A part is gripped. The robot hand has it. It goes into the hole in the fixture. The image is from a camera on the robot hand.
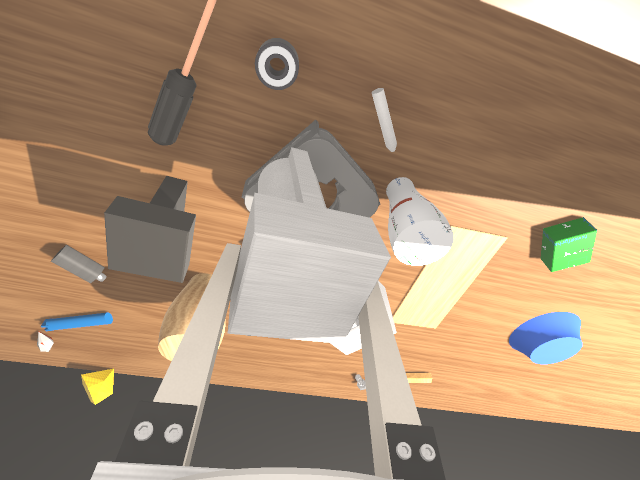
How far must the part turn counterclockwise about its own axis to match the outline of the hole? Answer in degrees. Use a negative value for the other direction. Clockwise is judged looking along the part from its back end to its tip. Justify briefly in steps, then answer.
Across its tip, its midline runs from (258, 179) to (316, 192)
Matched to the hole, that would run from (266, 166) to (307, 204)
So it's rolled about 31° counterclockwise
Answer: -31

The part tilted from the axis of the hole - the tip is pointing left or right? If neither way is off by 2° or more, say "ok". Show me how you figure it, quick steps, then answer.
Tip at (288, 186)
50 mm back along its center line: (294, 227)
If it were straight, that would be at (285, 232)
The difference has a component of 9.1 px right
At about 1.8 px/mm, that's 9.1 / 1.8 = 5.1 mm
Its back end leans asin(5.1 / 50) = 6° that way, so its tip points left
Answer: left

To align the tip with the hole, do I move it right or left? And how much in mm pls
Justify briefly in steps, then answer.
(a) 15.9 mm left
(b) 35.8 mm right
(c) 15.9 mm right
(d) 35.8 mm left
Tip at (288, 186), hole at (310, 206)
Gap along the axis ≈ 10.8 mm
Pushed straight in, it lands at (288, 178)
Its miss has a component of 22.1 px left
Scale that way ≈ 1.39 px/mm
Offset = 22.1 / 1.39 = 15.9 mm
Answer: c

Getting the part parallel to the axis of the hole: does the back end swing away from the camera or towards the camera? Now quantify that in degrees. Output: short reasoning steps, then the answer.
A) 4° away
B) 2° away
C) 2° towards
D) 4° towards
If it were straight, the part would be seen about 31° from end-on
It's seen about 27° from end-on
Its back end leans 31 - 27 = 4° towards the camera, so its tip points away from the camera
Answer: A

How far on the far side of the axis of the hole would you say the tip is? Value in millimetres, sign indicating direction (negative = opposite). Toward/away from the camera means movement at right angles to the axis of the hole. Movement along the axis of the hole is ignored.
-23.5

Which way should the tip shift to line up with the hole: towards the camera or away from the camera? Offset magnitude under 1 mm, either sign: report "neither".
away

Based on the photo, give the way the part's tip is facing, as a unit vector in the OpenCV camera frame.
[-0.15, -0.59, 0.79]
